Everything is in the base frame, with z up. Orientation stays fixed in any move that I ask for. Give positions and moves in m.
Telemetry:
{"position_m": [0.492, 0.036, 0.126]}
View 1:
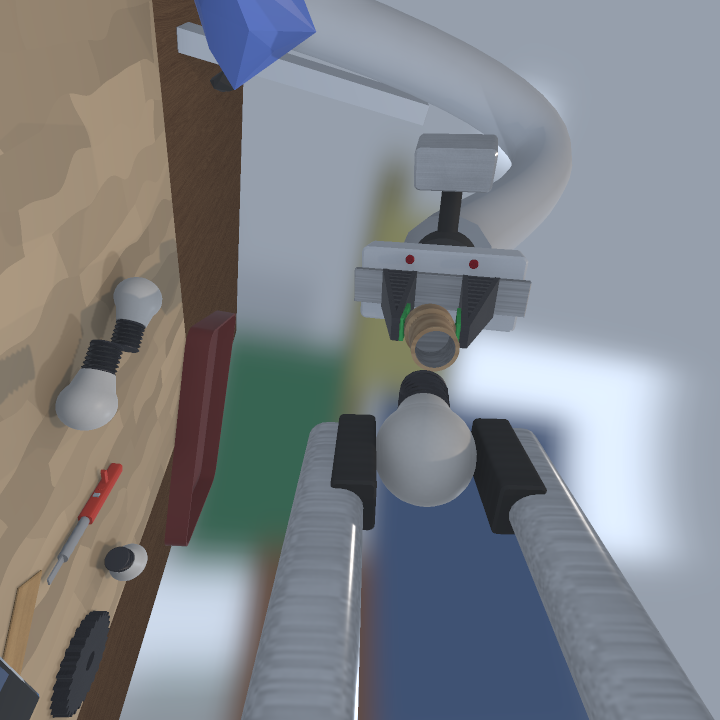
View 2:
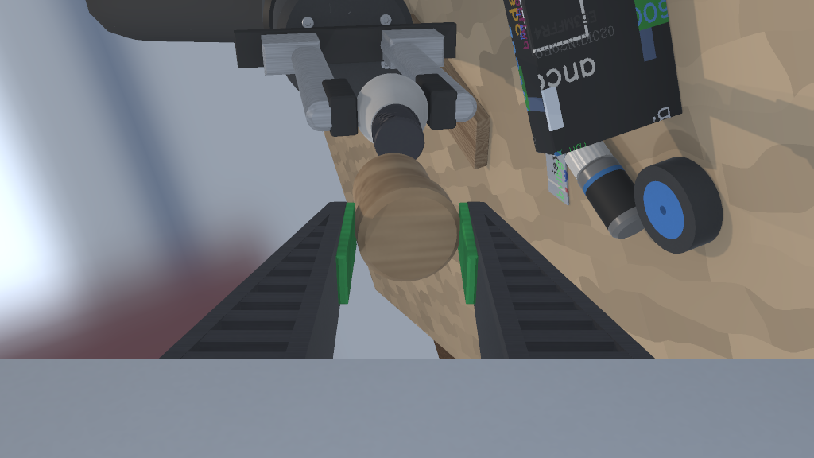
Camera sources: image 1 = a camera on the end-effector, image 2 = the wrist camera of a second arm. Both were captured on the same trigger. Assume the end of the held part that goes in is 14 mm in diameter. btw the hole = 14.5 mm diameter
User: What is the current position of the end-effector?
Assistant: [0.492, 0.036, 0.126]
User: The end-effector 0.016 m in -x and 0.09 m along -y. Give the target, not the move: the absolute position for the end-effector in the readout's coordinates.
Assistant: [0.476, -0.054, 0.126]
